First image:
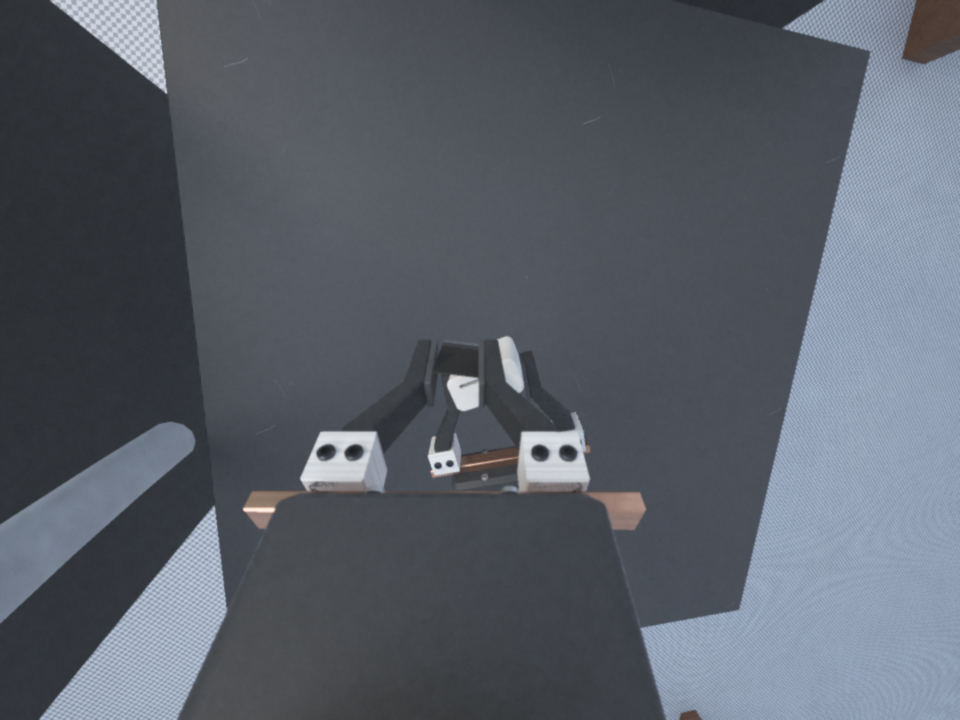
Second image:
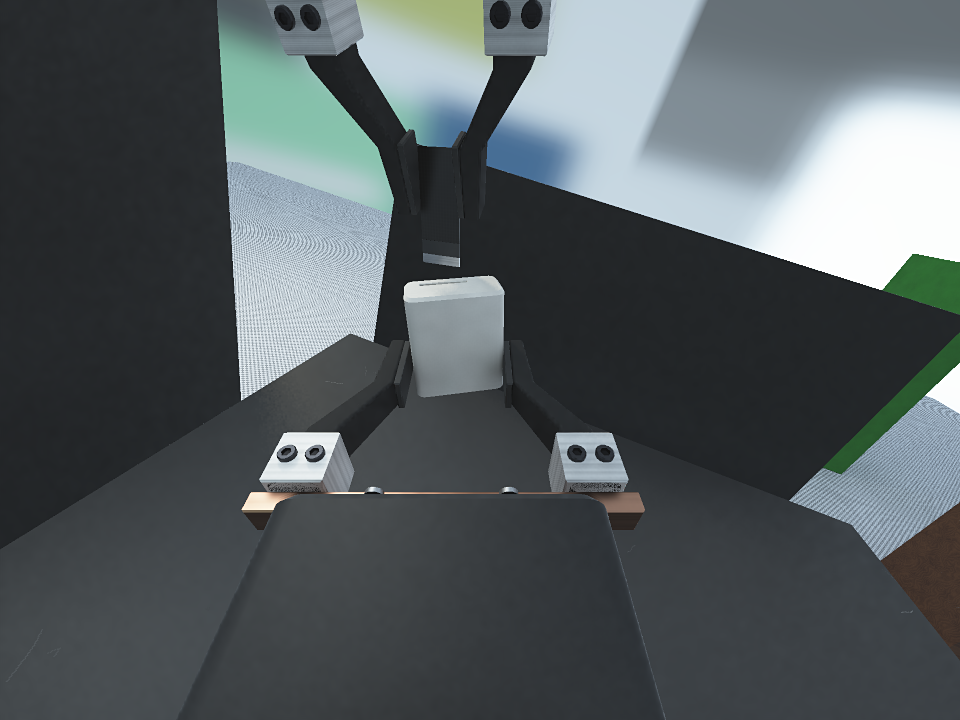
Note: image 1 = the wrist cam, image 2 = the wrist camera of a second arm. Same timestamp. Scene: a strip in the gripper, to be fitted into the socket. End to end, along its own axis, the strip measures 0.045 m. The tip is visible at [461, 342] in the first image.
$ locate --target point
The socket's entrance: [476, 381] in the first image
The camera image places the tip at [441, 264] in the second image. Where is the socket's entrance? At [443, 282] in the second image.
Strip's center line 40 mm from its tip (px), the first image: [456, 370]
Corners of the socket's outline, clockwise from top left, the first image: [458, 385], [492, 373], [493, 377], [460, 389]
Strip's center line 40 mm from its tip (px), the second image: [438, 161]
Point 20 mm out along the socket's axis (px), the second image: [439, 230]
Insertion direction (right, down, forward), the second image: [0.02, 0.84, 0.53]
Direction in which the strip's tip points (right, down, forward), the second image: [-0.03, 0.84, 0.54]
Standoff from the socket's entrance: 1 mm
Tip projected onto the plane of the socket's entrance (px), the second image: [441, 265]
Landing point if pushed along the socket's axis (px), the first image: [461, 342]
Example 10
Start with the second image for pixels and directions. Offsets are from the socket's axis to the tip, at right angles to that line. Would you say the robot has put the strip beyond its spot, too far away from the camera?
Yes
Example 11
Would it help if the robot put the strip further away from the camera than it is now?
No
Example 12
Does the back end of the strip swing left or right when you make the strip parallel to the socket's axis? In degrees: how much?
Left, 3°
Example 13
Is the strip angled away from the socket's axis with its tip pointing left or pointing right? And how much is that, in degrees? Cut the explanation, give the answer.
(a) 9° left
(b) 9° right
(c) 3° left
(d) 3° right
c
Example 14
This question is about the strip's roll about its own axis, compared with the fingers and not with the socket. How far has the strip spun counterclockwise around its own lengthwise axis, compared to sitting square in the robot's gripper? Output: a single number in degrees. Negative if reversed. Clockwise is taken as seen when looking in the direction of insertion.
-7
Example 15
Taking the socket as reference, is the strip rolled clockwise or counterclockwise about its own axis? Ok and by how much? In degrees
Clockwise, 29°
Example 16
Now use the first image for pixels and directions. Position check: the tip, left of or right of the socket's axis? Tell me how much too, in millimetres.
Left, 12 mm
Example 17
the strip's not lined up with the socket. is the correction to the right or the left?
to the right
